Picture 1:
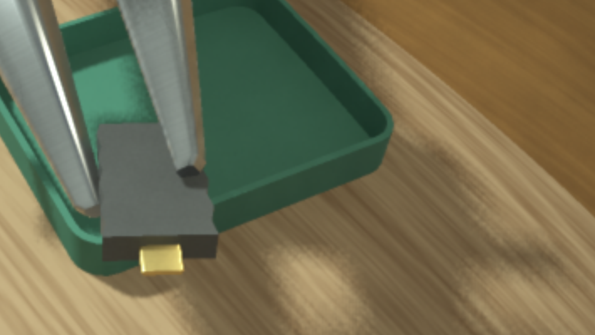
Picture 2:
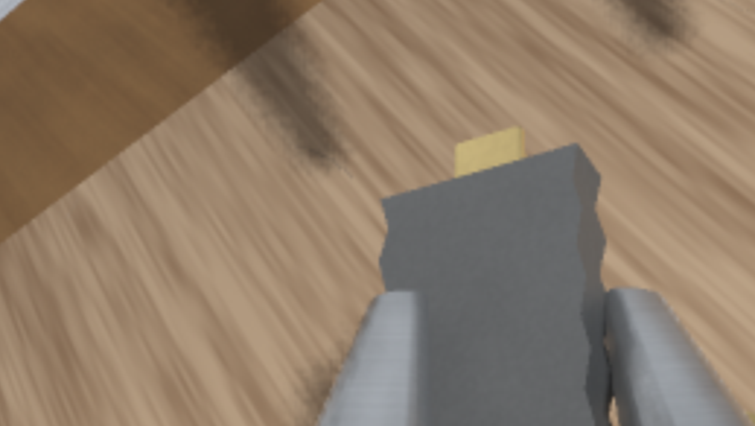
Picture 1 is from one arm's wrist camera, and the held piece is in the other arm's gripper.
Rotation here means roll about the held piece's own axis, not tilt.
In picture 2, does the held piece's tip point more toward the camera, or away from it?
Away

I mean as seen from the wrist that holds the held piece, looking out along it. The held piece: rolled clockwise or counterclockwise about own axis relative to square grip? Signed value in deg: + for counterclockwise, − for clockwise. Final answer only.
28

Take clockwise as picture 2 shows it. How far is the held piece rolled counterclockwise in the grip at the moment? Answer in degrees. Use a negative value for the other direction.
28
